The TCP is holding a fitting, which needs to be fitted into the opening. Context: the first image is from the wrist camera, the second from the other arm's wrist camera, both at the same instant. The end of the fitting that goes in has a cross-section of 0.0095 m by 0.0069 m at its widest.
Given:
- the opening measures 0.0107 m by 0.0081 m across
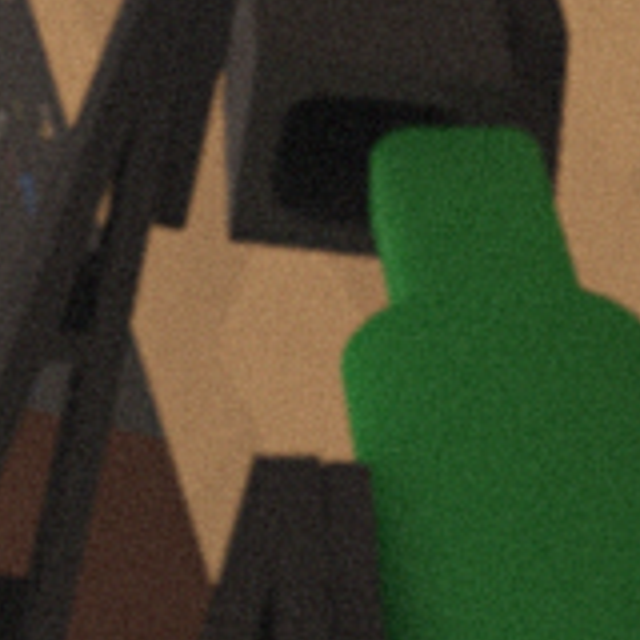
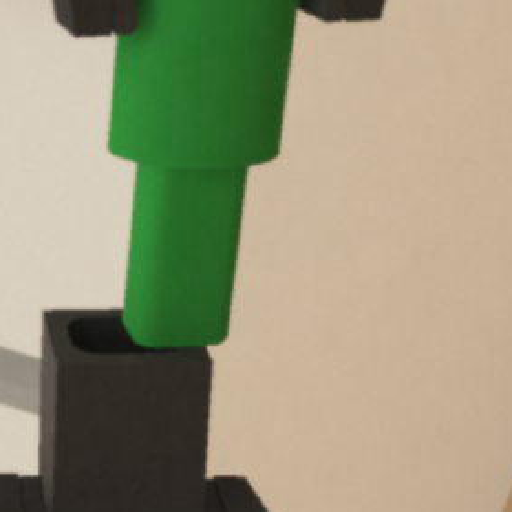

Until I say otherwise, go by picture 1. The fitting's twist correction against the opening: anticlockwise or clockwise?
The twist correction is clockwise.
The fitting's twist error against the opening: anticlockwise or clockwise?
The twist error is anticlockwise.
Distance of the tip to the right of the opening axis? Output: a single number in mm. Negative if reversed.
+4.5
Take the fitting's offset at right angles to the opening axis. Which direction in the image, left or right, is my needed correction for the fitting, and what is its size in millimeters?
Left, 4.5 mm
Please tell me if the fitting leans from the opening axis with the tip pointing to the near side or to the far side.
Near side
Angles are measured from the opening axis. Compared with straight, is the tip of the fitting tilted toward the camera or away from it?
The tip is tilted 2° toward the camera.
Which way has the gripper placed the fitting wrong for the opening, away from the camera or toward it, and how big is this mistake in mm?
Away from the camera, 1.6 mm.
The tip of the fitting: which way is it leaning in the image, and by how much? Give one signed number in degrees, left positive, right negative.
2°
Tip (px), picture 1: [454, 179]
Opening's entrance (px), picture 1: [370, 163]
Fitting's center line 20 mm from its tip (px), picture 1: [504, 380]
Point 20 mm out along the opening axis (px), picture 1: [394, 353]
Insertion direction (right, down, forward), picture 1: [0.01, -0.34, 0.94]
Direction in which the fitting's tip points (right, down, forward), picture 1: [-0.03, -0.36, 0.93]
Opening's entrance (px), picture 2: [124, 334]
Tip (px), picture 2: [174, 331]
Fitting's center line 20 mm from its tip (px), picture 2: [195, 134]
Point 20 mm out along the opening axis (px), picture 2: [133, 136]
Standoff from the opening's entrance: 0.4 mm
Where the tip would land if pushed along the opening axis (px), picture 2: [173, 334]
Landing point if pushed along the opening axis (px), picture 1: [453, 176]
